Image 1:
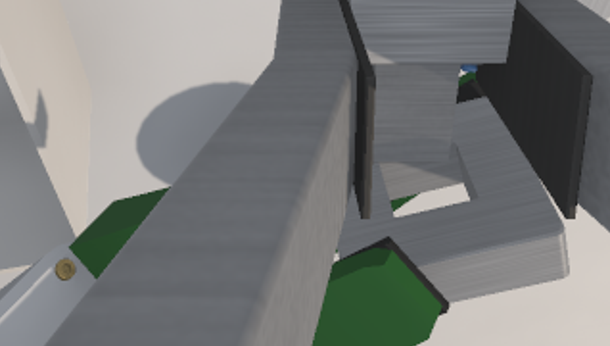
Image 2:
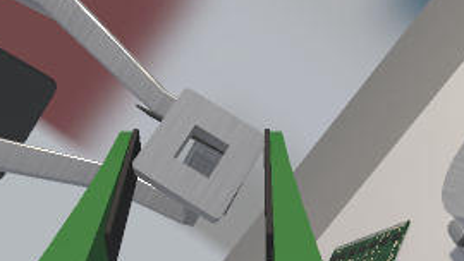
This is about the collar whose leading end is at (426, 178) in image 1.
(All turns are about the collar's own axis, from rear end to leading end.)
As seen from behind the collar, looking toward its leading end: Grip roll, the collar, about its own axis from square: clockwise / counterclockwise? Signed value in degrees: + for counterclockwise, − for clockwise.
-30
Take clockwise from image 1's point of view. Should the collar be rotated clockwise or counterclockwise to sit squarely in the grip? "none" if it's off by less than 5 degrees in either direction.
Clockwise
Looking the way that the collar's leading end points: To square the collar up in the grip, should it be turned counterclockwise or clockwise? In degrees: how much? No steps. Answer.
Counterclockwise, 30 degrees
